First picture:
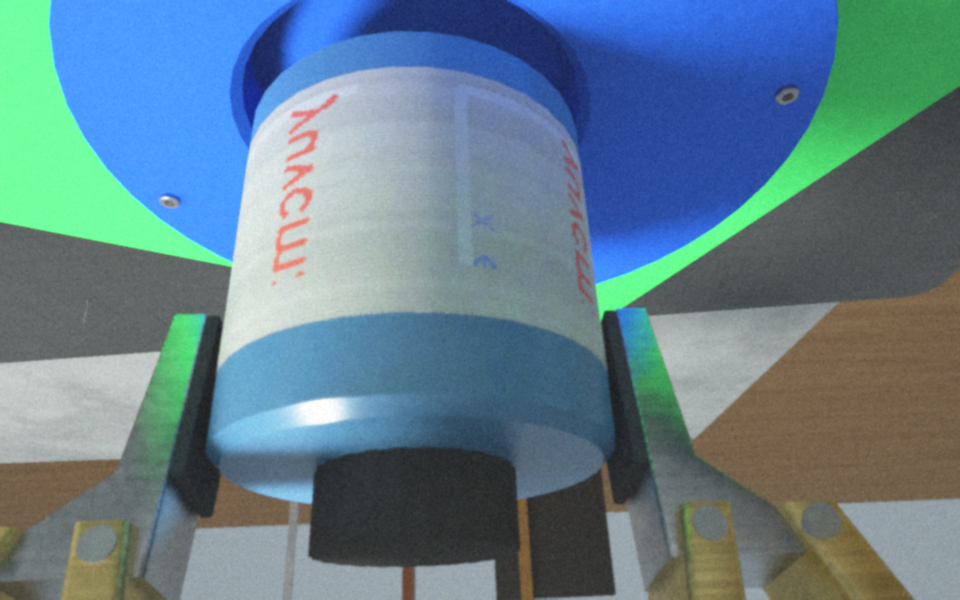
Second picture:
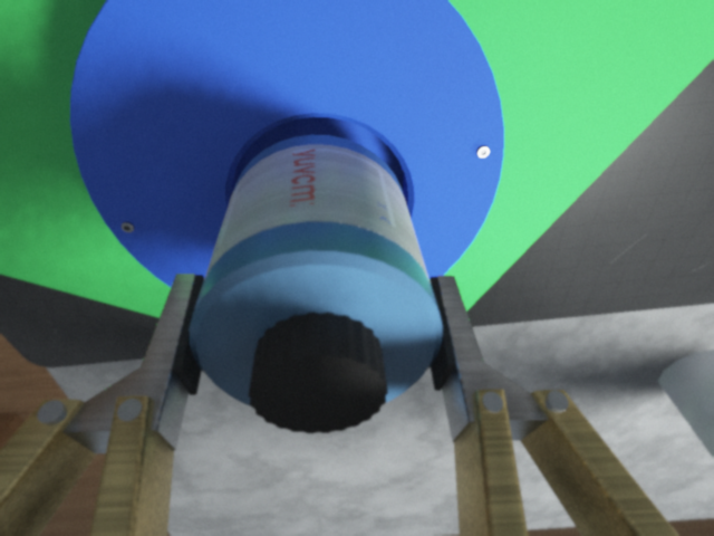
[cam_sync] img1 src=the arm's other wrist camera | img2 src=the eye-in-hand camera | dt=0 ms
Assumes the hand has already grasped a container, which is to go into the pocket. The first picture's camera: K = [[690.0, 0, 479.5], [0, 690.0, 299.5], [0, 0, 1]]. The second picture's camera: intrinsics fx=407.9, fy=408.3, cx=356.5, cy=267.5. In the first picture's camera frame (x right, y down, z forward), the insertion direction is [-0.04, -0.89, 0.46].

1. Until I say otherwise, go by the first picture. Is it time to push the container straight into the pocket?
Yes. It's lined up and straight, so slide it straight in.
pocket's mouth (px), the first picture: (414,126)
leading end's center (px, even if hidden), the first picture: (417,150)
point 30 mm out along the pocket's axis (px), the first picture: (414,254)
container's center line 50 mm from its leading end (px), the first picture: (416,390)
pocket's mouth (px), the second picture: (321,207)
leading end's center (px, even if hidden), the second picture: (319,215)
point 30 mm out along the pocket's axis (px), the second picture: (321,256)
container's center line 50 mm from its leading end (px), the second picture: (319,315)
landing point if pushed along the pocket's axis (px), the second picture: (319,206)
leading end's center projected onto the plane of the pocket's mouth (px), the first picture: (417,127)
